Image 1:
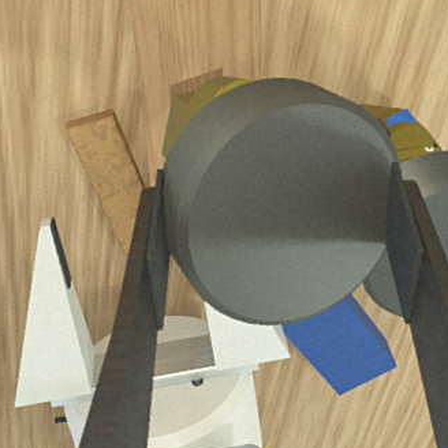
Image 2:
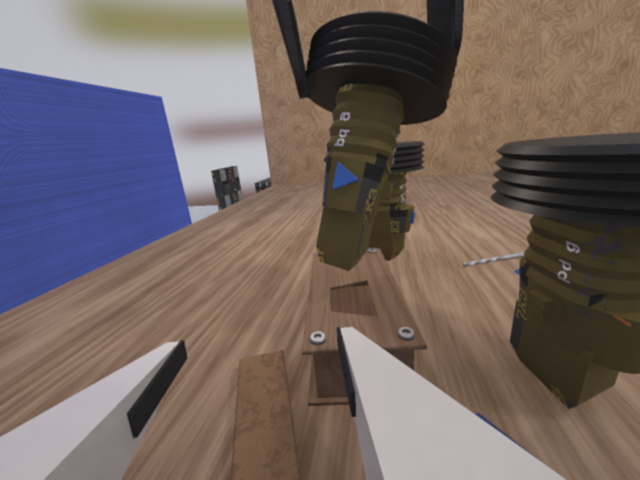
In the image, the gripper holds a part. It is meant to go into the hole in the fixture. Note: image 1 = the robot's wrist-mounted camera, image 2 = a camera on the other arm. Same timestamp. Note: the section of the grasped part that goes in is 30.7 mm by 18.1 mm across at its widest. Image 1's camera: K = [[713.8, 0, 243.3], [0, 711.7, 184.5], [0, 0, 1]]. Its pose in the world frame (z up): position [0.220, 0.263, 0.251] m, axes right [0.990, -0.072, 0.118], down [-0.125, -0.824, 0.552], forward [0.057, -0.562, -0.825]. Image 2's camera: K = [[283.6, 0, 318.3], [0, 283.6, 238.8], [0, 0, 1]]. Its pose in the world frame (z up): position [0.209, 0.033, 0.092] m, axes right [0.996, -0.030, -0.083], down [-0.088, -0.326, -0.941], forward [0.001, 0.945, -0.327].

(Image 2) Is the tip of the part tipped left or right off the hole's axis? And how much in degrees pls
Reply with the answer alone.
left, 15 degrees
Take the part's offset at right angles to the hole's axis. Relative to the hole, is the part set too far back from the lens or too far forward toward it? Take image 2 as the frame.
Too far back from the lens, 3 mm.
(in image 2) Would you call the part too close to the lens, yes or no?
No
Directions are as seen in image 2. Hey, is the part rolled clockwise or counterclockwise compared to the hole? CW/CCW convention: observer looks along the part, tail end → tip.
clockwise
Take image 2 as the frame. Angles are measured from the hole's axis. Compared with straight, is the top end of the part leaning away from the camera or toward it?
Away
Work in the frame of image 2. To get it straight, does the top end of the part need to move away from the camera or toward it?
Toward
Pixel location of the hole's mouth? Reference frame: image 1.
(197, 109)
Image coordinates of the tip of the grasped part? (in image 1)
(187, 122)
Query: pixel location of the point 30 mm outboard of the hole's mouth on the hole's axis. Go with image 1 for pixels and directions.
(203, 152)
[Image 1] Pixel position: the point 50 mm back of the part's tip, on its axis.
(241, 169)
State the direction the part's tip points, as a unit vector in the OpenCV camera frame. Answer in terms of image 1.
[-0.37, -0.33, 0.87]
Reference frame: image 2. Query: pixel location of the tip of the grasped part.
(339, 263)
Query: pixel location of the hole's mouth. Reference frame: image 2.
(351, 297)
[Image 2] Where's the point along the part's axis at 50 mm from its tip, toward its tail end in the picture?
(362, 147)
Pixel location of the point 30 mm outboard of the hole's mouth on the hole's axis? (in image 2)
(347, 233)
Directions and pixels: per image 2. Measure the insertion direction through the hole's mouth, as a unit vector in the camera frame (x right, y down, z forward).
[0.08, 0.94, 0.33]
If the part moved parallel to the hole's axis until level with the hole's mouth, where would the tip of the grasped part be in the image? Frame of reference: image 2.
(341, 294)
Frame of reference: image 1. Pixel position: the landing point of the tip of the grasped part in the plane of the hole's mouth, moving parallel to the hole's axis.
(184, 101)
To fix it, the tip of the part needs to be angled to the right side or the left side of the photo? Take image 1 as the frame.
It needs to be angled to the right side.
